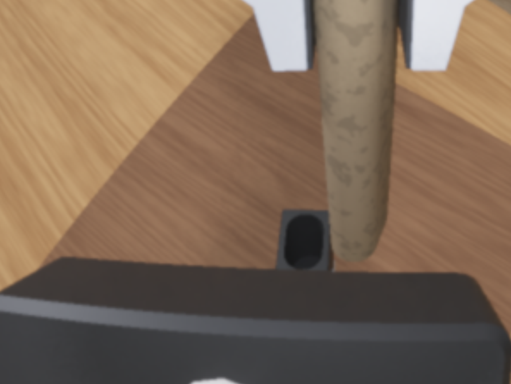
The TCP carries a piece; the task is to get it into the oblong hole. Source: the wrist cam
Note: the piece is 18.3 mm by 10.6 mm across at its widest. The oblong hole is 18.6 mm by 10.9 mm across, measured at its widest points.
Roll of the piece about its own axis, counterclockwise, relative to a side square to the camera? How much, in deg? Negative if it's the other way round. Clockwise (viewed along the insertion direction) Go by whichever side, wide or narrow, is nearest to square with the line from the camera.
-20
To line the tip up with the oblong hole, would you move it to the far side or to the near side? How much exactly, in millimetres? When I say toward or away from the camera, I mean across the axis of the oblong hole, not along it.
12.7 mm to the far side
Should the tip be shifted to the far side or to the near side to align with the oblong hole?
Far side
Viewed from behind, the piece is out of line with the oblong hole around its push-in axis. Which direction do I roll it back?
Counterclockwise
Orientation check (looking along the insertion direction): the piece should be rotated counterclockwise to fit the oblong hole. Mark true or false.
True
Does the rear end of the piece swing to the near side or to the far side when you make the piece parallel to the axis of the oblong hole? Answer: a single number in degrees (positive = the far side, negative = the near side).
1
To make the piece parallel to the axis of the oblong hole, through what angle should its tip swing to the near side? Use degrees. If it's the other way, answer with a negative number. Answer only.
1
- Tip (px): (359, 228)
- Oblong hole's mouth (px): (304, 241)
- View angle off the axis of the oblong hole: 32°
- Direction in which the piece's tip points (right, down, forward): [0.01, 0.63, 0.78]
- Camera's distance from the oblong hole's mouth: 16.8 cm
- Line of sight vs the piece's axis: 32°
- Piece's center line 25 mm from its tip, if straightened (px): (360, 161)
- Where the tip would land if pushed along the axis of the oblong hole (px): (358, 277)
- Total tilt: 1°
